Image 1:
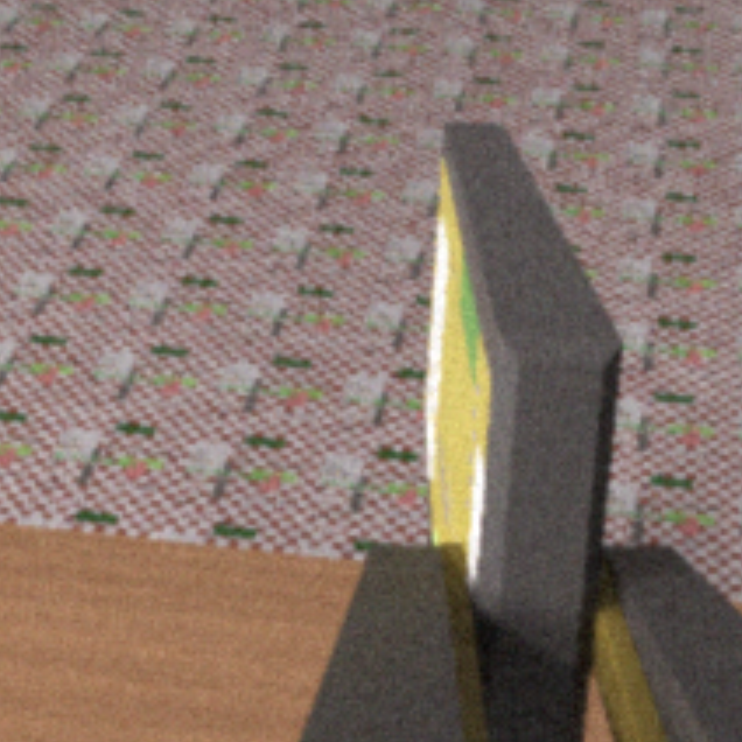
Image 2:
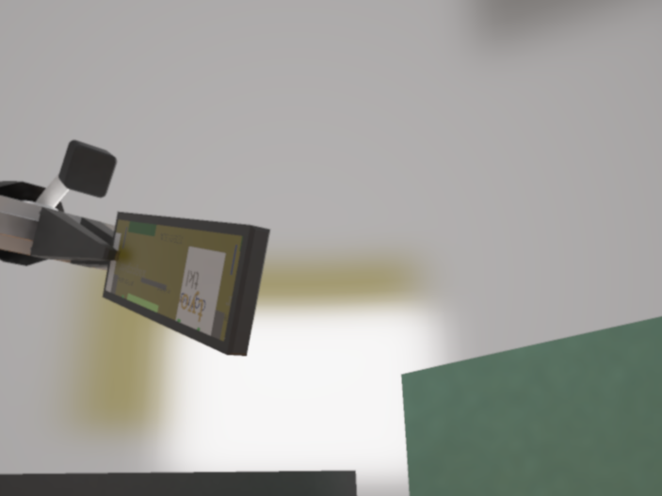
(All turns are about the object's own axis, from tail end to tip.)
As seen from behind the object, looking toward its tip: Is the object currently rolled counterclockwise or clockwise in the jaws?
Clockwise
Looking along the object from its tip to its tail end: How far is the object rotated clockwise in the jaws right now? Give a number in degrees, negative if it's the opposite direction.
-4
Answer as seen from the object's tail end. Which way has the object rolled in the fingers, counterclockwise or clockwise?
Clockwise
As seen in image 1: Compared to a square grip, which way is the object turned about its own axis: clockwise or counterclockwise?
Clockwise
